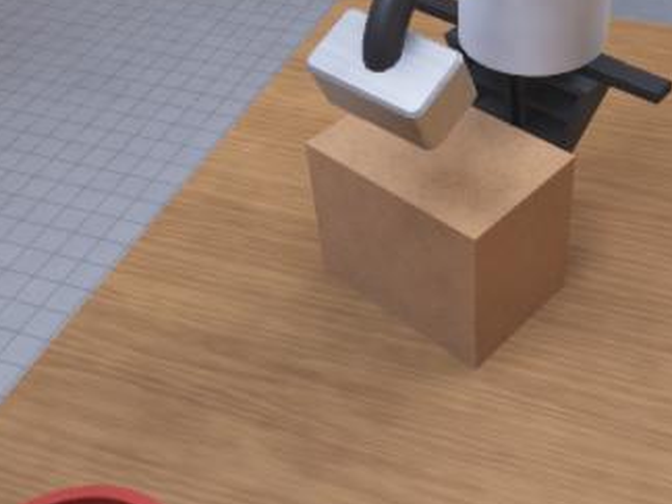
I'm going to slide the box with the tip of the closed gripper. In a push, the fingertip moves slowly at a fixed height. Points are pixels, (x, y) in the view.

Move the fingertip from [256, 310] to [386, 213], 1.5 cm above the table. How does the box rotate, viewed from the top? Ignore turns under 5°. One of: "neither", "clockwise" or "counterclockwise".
clockwise
